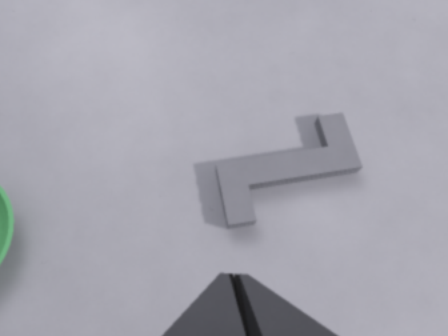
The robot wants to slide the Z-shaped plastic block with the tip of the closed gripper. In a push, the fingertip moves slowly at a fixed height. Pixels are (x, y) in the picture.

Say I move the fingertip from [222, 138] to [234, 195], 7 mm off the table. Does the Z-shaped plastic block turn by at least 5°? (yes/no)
yes
